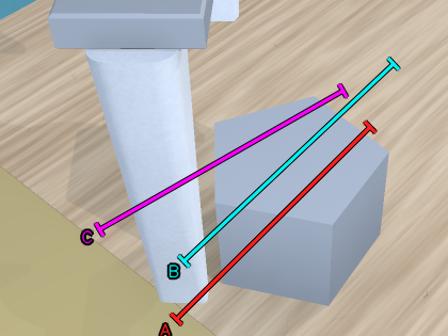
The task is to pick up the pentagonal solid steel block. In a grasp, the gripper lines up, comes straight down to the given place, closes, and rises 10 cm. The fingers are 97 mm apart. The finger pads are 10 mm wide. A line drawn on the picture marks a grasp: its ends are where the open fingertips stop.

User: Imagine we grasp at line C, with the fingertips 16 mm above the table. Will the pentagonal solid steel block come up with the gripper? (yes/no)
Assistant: no
